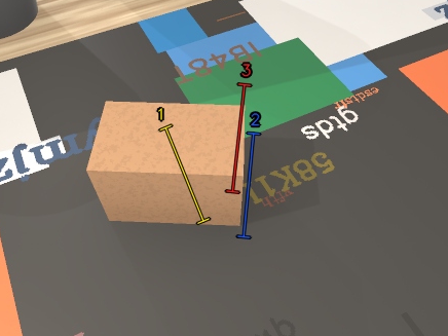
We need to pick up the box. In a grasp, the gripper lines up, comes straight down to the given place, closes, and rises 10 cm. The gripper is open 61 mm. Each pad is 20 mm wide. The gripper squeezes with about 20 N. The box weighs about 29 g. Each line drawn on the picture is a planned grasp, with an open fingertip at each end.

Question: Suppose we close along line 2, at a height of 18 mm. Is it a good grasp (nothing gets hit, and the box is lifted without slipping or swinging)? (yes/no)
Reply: yes
